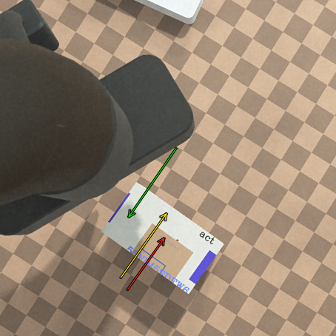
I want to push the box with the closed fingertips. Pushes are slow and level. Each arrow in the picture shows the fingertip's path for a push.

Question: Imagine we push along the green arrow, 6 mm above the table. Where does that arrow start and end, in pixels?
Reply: From (176, 148) to (128, 216)

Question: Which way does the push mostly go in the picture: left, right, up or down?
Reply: down

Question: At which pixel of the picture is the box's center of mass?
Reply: (164, 237)

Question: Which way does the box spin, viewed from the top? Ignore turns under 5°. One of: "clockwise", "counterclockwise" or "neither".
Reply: counterclockwise
